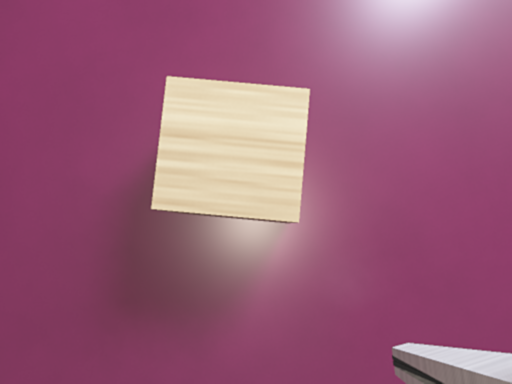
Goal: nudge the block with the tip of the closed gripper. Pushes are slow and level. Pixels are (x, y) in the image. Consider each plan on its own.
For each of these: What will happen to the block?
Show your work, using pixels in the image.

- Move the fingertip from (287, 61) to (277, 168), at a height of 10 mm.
Center of mass: (235, 159)
Looking along the push, its line passes 21 mm left of the center of mass.
Pushing on the left turns it clockwise.
Answer: It slides, and turns clockwise by about 40° (seen from above).

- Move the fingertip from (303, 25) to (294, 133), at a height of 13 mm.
Center of mass: (235, 159)
Looking along the push, its line passes 27 mm left of the center of mass.
Pushing on the left turns it clockwise.
Answer: It slides, and turns clockwise by about 15° (seen from above).
